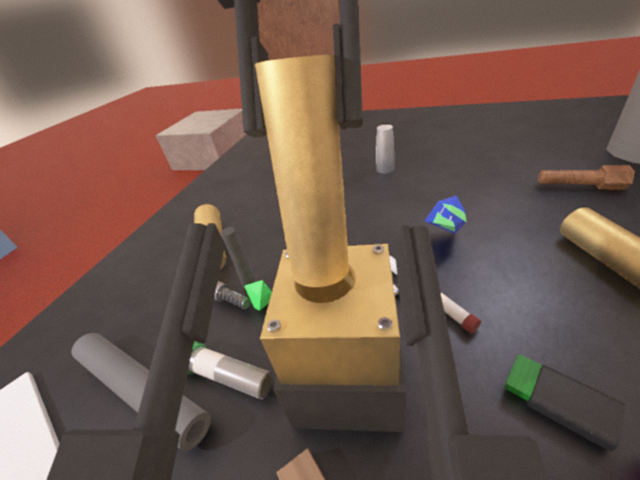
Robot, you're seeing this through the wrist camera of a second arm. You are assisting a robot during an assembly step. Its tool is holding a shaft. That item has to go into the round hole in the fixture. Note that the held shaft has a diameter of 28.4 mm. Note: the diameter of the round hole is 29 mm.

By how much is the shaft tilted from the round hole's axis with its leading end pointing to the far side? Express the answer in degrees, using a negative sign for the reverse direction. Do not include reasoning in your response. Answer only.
-11
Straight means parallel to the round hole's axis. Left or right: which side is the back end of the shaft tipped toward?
Right
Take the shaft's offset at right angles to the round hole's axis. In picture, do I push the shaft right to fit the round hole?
Yes
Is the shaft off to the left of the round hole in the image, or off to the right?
It's off to the left.
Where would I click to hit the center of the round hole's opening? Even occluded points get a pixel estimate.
[324, 279]
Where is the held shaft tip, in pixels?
[320, 269]
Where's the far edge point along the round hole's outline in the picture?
[321, 260]
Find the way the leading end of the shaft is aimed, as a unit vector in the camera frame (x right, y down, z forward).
[0.10, 0.88, 0.46]
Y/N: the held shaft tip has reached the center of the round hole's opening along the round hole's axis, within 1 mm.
no
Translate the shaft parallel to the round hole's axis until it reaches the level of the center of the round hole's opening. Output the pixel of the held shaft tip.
[322, 279]
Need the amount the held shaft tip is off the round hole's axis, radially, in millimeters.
1.4 mm
